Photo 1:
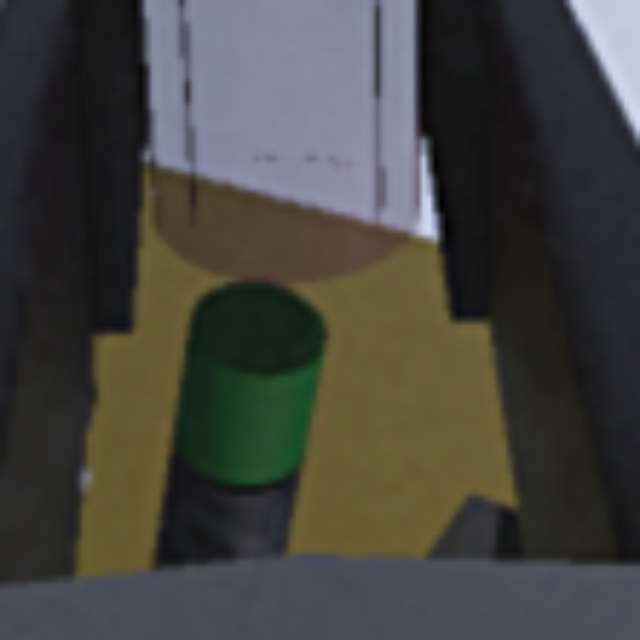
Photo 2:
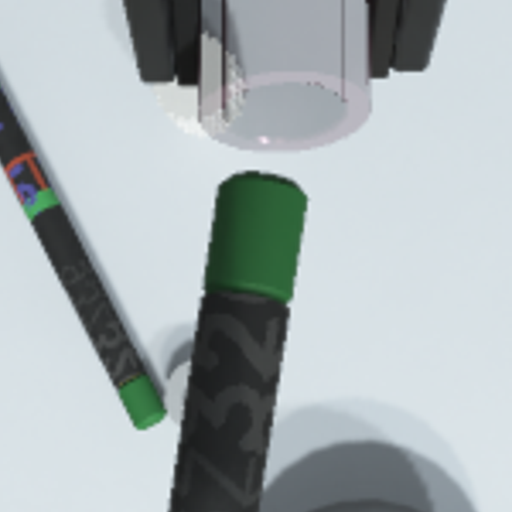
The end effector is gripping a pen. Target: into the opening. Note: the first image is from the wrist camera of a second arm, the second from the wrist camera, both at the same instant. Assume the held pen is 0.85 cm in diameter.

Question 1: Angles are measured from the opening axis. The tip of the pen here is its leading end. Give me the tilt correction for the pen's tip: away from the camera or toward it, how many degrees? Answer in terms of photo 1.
Away from the camera, 8°

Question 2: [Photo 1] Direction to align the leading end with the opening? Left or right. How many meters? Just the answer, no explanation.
right, 0.0019 m

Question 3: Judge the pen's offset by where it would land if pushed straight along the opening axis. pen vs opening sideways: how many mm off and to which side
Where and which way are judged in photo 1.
1.9 mm, left

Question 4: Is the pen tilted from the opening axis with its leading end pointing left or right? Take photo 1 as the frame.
right

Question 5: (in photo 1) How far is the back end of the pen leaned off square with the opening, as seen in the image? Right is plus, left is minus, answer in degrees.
-9°
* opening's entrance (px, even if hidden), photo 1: [287, 208]
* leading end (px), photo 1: [260, 315]
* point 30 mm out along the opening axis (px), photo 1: [301, 599]
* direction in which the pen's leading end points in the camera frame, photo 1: [0.13, -0.80, -0.58]
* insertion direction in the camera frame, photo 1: [-0.03, -0.88, -0.47]
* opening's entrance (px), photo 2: [283, 114]
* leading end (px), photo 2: [264, 182]
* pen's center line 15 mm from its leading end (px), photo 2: [238, 346]
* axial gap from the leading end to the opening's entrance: 0.0069 m
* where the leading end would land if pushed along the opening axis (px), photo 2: [264, 109]
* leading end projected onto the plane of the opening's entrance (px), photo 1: [256, 219]

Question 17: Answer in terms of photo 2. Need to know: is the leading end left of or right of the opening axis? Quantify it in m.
left, 0.0018 m
